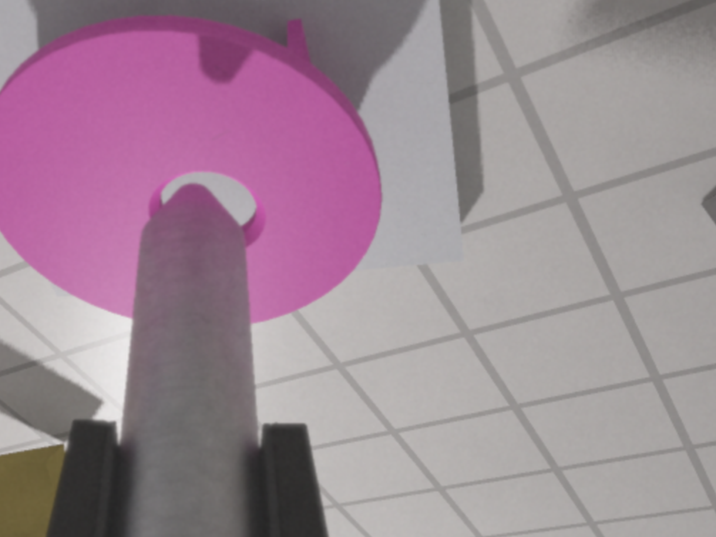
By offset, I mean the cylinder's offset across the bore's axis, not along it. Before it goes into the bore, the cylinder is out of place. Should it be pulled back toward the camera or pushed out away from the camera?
Pushed out
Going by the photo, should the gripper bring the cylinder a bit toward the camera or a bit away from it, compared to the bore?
A bit away from the camera, 16 mm.
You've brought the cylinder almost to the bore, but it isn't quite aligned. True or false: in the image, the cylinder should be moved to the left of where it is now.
False
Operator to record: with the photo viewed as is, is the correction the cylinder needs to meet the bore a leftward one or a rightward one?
Rightward
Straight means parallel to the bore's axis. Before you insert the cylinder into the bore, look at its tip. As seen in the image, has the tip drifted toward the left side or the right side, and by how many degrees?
The left side, 5.9 degrees
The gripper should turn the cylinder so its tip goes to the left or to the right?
So the tip goes to the right.
